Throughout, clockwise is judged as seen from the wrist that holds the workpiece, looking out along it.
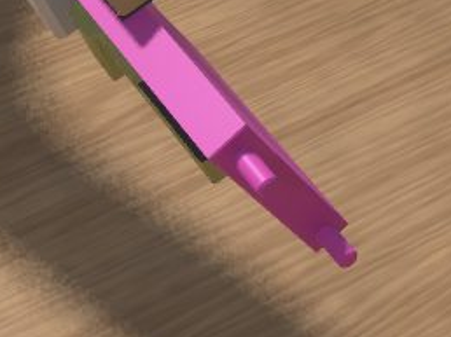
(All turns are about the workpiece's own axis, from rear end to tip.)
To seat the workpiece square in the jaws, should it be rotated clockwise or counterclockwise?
counterclockwise
